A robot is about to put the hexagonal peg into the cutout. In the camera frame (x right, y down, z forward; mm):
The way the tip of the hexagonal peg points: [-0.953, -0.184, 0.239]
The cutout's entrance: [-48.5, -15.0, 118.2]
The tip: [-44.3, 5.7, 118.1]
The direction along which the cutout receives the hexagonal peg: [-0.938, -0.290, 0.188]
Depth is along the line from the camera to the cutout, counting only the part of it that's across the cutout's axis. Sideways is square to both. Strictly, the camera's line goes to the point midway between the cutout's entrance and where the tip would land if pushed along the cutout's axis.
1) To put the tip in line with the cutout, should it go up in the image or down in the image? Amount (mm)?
Up, 18.4 mm
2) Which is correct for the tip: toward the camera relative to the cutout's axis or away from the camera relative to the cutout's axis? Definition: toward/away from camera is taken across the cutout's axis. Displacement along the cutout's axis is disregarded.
Away
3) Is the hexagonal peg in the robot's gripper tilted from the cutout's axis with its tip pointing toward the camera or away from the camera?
Away
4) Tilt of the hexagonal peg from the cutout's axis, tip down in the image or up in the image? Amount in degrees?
Down, 6 degrees
